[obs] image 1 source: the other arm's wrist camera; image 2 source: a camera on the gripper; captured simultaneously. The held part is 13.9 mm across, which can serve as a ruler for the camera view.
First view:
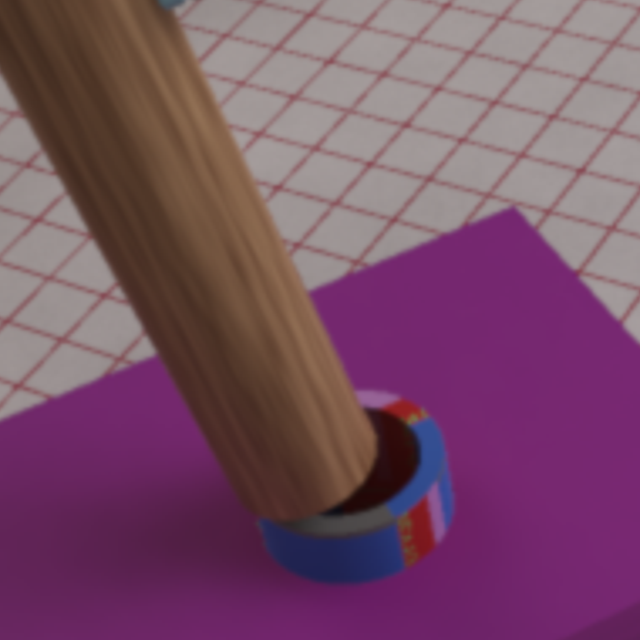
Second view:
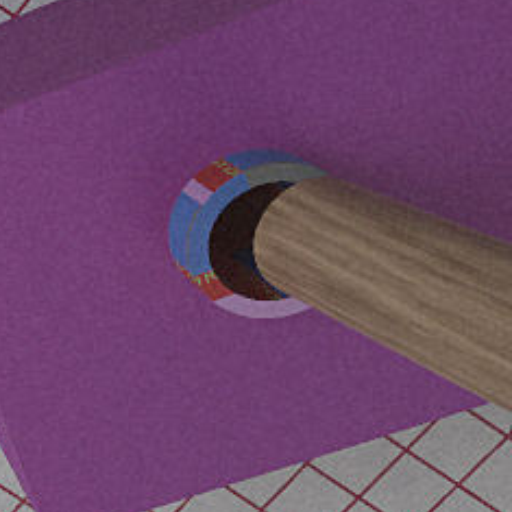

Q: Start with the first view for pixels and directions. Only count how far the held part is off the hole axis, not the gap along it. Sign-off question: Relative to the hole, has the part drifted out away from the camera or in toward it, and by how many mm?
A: In toward the camera, 0.6 mm
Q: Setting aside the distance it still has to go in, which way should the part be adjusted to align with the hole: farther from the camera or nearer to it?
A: Farther
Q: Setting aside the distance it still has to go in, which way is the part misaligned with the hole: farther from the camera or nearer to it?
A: Nearer
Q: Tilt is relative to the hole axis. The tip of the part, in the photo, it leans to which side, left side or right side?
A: right
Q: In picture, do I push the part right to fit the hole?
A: Yes
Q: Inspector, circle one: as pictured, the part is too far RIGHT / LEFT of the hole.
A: Left
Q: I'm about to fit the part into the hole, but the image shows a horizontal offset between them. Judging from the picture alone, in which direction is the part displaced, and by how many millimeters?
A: Left, 3.7 mm.
